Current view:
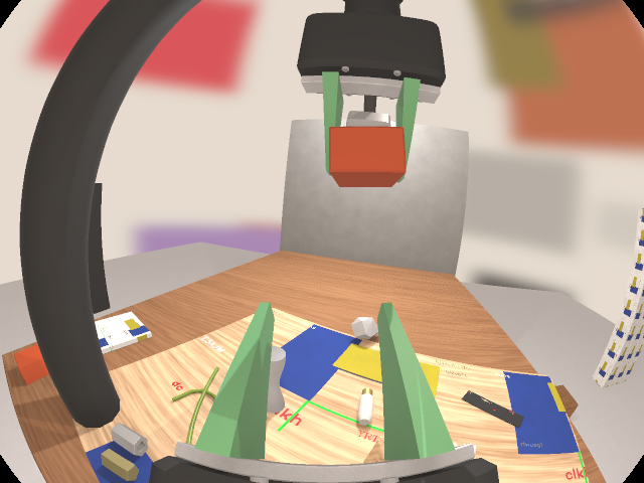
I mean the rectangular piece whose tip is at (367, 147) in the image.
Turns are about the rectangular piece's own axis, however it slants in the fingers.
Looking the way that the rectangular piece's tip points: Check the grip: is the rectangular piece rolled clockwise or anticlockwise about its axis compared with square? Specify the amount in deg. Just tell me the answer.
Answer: 6° clockwise
